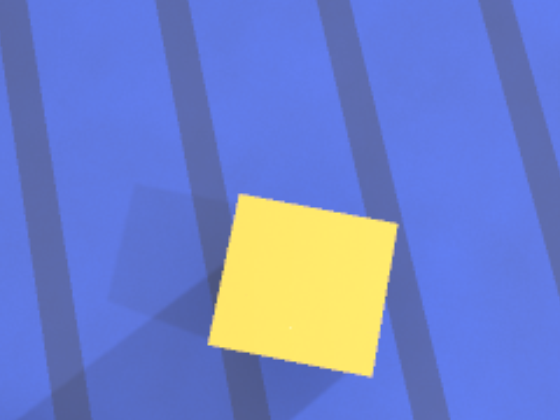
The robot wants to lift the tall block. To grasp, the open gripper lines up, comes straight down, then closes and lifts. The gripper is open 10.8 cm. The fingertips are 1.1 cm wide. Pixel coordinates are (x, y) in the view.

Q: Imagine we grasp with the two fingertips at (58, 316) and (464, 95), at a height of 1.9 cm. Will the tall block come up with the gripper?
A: No.
